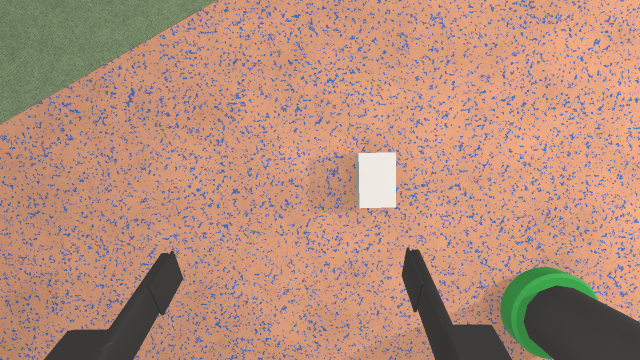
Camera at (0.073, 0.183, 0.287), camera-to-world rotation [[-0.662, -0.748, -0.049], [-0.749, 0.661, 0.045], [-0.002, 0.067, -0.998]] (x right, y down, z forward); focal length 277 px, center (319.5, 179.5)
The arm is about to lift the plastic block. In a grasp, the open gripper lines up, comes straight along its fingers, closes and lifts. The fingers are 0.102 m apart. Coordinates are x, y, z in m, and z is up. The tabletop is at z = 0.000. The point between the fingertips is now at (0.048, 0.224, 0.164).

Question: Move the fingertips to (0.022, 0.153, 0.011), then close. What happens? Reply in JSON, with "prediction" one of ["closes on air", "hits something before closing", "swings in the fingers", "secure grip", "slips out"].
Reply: {"prediction": "secure grip"}

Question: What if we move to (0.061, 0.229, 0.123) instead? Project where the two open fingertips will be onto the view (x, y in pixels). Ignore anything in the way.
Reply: (192, 227) and (362, 225)

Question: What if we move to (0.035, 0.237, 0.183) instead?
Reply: (151, 328) and (412, 325)

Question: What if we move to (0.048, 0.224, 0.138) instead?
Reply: (203, 247) and (389, 244)

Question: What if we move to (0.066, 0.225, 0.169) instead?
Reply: (143, 239) and (378, 236)
